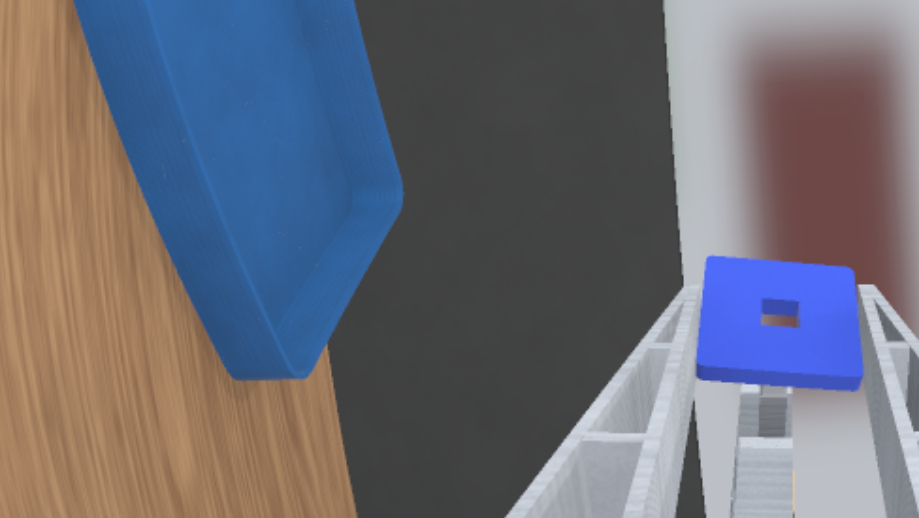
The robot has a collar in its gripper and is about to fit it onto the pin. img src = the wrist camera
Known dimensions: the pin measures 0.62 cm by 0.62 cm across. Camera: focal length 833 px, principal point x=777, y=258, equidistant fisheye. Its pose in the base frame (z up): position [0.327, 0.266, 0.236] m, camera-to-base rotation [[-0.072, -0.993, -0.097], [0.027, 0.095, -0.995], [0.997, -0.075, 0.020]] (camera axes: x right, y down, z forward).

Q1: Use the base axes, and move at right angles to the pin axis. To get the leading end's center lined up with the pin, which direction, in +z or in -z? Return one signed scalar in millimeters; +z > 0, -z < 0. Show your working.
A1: Move right ≈ -0.3 mm, along [-0.12, 0.04, 0.99]
Move away from the camera ≈ 7.9 mm, along [0.54, -0.84, 0.10]
z: -0.3 × 0.99 + 7.9 × 0.1 = 0.5 mm
Answer: 0.5
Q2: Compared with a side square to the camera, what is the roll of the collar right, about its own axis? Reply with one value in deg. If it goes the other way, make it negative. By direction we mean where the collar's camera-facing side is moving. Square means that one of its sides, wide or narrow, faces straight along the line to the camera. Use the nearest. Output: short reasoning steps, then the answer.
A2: Across its leading end, its midline runs from x=700, y=321 to x=854, y=334
Square to the camera, that would run from x=701, y=315 to x=855, y=340
So it's rolled about 6° right
Answer: 6
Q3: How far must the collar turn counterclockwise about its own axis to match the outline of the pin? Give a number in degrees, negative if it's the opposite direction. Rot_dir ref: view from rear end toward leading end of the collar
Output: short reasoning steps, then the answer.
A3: Across its leading end, its midline runs from x=700, y=321 to x=854, y=334
Matched to the pin, that would run from x=700, y=321 to x=854, y=334
So it's rolled about 0°
Answer: 0
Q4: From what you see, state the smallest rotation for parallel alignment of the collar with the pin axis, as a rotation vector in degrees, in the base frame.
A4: [-2, 4, -2]
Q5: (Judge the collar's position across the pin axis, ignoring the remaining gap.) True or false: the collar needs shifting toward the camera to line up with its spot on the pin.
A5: False
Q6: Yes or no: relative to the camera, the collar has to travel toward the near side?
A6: No
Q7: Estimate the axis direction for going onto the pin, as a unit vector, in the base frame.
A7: [-0.84, -0.54, -0.08]
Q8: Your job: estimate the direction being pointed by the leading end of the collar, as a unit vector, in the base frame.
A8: [-0.81, -0.57, -0.16]
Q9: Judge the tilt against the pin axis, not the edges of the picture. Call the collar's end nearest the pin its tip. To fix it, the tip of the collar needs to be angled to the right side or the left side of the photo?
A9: It needs to be angled to the right side.
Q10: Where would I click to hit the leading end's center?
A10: x=778, y=328
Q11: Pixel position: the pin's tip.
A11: x=773, y=385
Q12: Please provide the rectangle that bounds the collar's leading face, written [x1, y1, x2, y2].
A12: [694, 270, 860, 392]
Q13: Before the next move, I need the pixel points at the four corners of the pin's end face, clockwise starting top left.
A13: x=763, y=377, x=784, y=378, x=784, y=393, x=763, y=393
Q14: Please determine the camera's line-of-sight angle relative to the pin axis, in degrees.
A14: 43
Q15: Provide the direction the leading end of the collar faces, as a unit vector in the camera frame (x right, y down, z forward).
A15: [-0.11, 0.76, 0.64]
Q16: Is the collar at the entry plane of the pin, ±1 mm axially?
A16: No
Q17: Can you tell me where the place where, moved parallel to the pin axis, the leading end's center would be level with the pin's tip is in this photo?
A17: x=773, y=411
